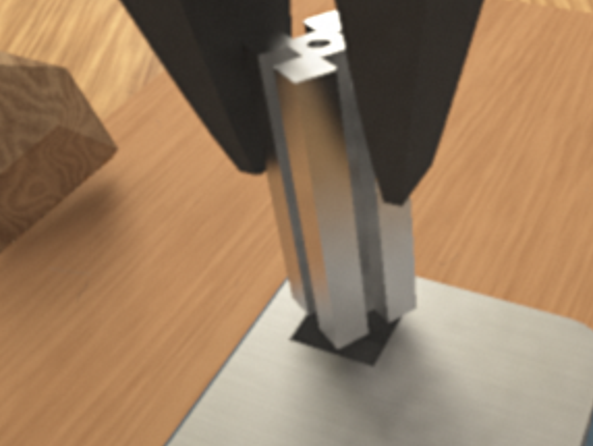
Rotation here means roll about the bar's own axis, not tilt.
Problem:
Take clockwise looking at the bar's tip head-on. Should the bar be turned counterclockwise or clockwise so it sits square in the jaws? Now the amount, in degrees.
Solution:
clockwise, 31.6°

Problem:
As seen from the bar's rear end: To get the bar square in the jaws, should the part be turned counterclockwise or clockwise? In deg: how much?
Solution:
counterclockwise, 31.6°

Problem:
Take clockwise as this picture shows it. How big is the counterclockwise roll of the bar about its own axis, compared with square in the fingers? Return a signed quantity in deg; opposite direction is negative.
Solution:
-31.6
